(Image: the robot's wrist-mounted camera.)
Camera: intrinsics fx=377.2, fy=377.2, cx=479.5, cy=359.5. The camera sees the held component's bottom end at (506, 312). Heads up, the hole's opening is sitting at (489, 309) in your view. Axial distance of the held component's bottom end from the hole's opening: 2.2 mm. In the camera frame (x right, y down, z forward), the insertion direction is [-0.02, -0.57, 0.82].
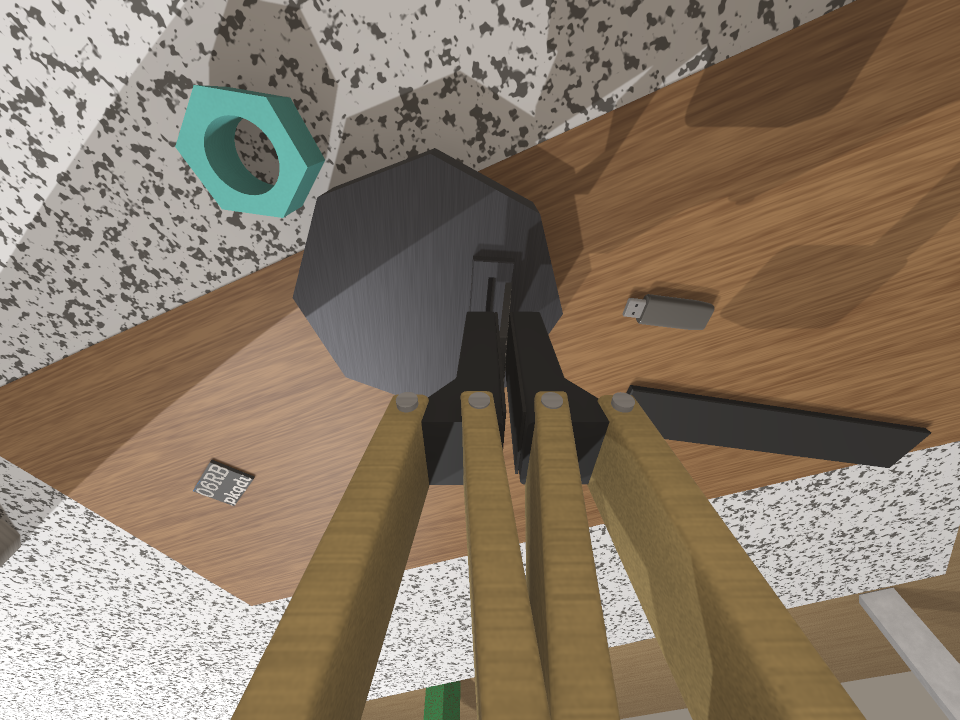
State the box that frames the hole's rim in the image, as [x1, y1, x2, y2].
[483, 277, 496, 338]
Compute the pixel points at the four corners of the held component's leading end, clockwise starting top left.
(505, 281), (511, 282), (507, 340), (502, 340)
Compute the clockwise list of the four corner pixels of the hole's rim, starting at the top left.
(489, 277), (496, 278), (489, 338), (483, 338)
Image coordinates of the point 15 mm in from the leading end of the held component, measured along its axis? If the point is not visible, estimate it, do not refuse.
(504, 337)
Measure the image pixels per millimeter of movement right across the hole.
2.8
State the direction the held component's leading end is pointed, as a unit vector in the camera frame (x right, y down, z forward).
[0.11, -0.62, 0.78]
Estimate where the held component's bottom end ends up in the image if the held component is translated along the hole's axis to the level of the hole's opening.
(506, 310)
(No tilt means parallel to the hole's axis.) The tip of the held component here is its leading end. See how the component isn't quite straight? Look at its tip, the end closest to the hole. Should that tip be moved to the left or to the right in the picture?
Left
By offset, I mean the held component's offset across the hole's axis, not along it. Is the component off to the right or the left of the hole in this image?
The right
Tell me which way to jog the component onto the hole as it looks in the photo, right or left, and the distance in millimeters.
Left, 6.0 millimeters
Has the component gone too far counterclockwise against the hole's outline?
Yes
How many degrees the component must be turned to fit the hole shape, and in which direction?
3.5° clockwise
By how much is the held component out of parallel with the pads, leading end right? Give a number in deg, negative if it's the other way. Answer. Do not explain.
6.8
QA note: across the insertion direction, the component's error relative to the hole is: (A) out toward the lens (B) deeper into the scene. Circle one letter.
B
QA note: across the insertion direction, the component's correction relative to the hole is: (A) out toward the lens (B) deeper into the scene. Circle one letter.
A
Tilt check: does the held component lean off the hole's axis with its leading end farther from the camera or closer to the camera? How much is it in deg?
3.3° closer
